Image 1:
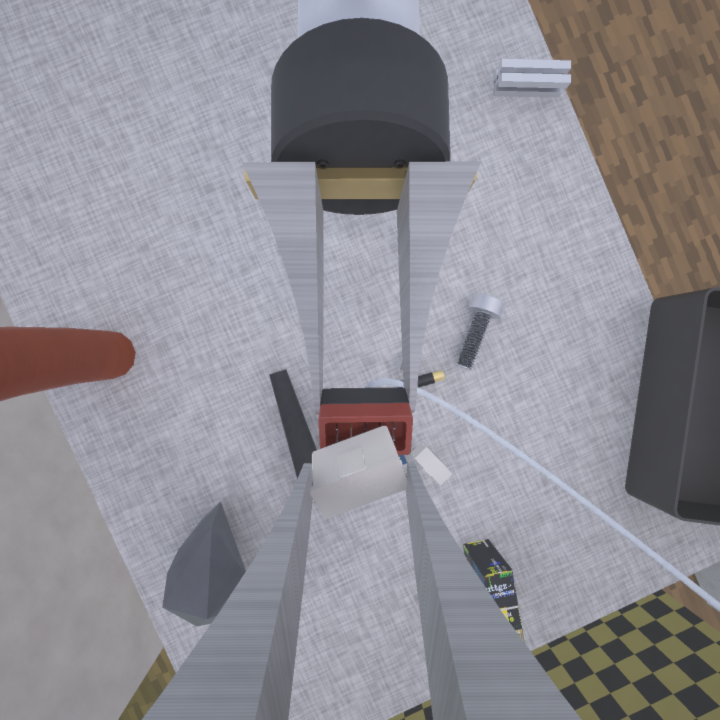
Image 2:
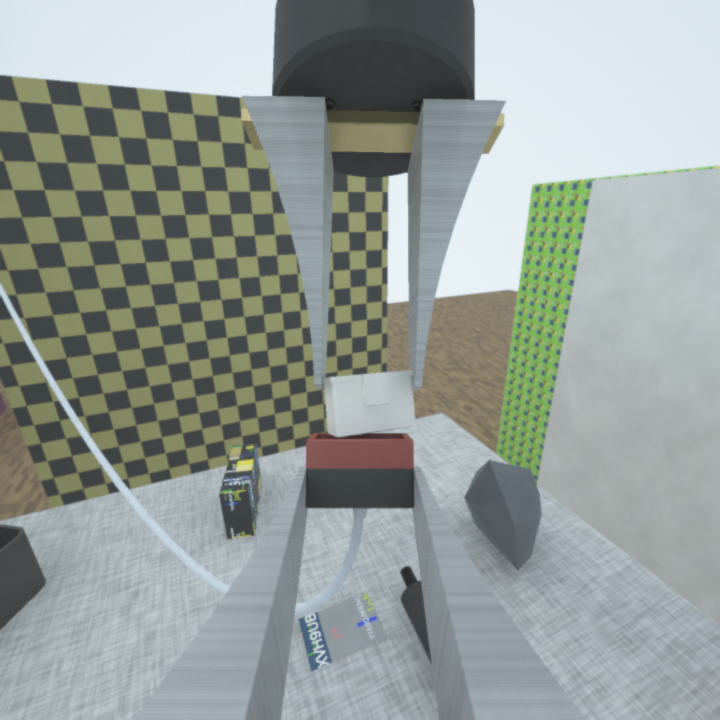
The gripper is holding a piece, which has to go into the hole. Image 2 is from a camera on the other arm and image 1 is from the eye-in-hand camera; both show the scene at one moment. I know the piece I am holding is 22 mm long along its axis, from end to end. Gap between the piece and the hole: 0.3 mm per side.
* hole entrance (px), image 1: (365, 437)
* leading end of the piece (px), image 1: (354, 451)
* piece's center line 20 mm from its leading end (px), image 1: (359, 485)
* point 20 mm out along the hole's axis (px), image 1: (367, 470)
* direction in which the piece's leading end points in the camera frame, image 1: [-0.11, -0.41, 0.90]
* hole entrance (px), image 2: (359, 436)
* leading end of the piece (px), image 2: (371, 430)
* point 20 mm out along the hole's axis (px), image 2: (359, 384)
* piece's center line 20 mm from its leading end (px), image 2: (367, 380)
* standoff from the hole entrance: 1.7 mm
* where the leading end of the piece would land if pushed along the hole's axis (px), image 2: (371, 434)
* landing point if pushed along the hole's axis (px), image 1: (354, 448)
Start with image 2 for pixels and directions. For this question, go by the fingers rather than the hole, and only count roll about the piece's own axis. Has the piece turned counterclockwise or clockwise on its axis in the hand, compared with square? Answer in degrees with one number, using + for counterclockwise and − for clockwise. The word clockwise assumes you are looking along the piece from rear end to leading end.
20
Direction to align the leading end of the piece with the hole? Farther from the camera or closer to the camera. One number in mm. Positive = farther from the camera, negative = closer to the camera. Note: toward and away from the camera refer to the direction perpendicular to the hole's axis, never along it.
-6.0
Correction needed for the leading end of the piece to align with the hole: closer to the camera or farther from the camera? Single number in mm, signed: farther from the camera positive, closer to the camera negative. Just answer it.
-6.0
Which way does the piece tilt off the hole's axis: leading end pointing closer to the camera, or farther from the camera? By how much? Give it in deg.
farther, 1 degree
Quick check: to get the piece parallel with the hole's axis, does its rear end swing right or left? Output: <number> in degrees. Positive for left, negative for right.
-5
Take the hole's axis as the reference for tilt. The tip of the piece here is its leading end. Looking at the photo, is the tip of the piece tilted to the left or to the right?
To the right.
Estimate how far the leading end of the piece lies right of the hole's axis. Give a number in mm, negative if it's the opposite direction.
4.7
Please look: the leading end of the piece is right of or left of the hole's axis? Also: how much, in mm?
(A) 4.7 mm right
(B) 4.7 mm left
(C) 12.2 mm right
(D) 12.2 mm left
A
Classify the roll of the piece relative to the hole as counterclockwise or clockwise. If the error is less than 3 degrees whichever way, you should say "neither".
counterclockwise
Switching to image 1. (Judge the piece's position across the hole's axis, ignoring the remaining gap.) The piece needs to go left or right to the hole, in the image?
Right
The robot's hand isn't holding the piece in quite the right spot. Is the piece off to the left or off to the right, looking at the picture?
It's off to the left.
